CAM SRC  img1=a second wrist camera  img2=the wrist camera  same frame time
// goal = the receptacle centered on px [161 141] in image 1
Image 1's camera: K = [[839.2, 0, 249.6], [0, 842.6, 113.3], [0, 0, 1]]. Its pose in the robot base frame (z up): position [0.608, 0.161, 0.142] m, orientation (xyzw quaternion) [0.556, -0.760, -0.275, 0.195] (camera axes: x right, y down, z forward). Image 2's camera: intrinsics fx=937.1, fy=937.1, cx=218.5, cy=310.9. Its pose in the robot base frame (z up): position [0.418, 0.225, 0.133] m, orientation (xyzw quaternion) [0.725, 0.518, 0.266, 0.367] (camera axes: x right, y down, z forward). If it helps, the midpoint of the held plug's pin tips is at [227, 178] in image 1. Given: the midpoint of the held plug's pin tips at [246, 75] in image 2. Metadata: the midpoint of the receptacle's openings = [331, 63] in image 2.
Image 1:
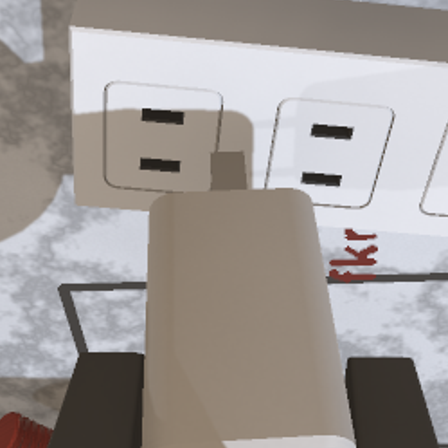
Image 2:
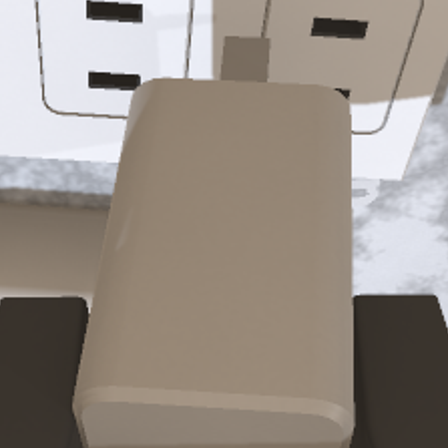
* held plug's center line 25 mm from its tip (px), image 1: [234, 280]
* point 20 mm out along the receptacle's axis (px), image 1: [150, 216]
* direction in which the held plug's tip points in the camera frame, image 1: [-0.07, -0.63, 0.77]
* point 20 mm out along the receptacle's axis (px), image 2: [342, 157]
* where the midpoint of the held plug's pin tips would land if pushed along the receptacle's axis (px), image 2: [245, 46]
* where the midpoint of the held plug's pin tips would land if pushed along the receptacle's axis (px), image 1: [228, 154]
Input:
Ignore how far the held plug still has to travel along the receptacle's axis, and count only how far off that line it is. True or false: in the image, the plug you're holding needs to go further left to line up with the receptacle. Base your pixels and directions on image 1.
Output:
True
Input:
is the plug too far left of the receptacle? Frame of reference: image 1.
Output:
no
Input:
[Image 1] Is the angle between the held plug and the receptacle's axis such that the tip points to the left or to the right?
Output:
left
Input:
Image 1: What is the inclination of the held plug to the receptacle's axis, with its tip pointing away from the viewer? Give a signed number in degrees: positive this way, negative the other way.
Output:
+1
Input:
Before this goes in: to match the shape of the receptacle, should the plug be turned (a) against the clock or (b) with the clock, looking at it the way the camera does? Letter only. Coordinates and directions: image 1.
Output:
b
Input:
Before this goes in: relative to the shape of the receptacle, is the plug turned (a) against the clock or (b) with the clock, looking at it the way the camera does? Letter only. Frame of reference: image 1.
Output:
a
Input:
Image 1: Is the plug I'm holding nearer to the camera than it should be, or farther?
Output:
It's farther than it should be.
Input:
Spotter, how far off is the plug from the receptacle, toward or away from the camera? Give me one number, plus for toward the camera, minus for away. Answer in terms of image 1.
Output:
-2.0 mm
